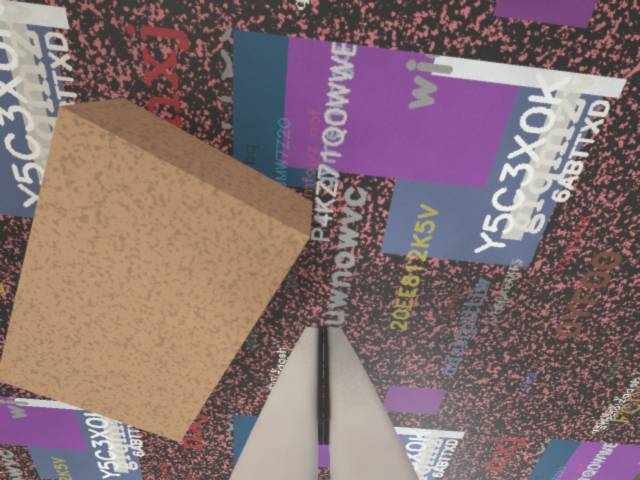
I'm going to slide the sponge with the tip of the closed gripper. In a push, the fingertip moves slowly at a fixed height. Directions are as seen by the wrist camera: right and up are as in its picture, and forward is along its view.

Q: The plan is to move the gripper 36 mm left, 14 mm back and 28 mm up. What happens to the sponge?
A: It slides, and turns counterclockwise by about 20° (seen from above).

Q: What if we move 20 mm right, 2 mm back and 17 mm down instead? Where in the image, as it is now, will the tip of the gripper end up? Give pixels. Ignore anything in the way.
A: [377, 384]

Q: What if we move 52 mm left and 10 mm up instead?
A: [184, 309]

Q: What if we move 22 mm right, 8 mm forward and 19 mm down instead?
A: [379, 379]

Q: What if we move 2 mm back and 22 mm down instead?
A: [323, 397]

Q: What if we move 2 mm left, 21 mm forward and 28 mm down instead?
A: [318, 387]
